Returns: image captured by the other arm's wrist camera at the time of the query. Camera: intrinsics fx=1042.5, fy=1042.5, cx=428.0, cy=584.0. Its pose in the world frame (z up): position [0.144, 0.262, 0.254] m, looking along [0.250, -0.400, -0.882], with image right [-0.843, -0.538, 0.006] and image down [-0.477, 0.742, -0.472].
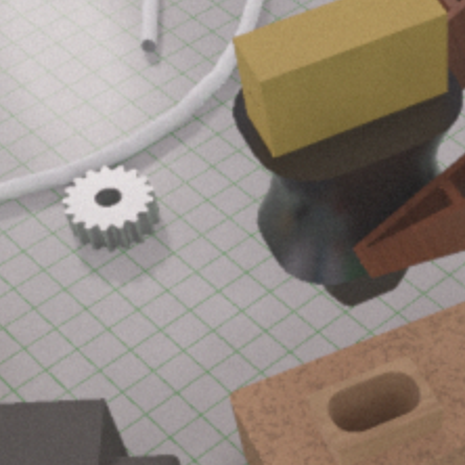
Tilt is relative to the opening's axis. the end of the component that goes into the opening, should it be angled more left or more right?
left

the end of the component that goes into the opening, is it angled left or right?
right

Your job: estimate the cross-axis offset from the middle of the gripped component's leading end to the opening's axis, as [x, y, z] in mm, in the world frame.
[-8.0, 10.6, 0.0]

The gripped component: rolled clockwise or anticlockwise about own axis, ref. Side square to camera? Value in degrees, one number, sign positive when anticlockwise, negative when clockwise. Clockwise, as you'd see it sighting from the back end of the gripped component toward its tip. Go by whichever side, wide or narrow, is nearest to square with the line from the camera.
21

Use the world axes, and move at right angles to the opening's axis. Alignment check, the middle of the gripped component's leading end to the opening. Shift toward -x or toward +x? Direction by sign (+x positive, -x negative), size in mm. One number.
-8.0

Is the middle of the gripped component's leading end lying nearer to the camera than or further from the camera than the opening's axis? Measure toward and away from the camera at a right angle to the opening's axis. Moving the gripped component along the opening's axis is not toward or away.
further

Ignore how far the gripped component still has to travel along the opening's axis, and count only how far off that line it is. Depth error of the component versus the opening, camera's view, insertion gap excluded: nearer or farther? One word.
farther

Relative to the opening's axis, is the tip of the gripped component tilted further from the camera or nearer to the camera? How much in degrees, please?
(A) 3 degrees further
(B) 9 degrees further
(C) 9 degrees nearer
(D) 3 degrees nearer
A
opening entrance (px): x=374, y=401
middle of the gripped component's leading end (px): x=366, y=285
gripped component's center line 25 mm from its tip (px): x=358, y=206
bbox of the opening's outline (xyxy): [327, 371, 421, 432]
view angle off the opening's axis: 38 degrees
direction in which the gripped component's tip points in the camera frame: [0.02, 0.42, 0.91]
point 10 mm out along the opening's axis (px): x=372, y=375
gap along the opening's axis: 26.8 mm
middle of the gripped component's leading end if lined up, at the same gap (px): x=369, y=328
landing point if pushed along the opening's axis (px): x=371, y=360
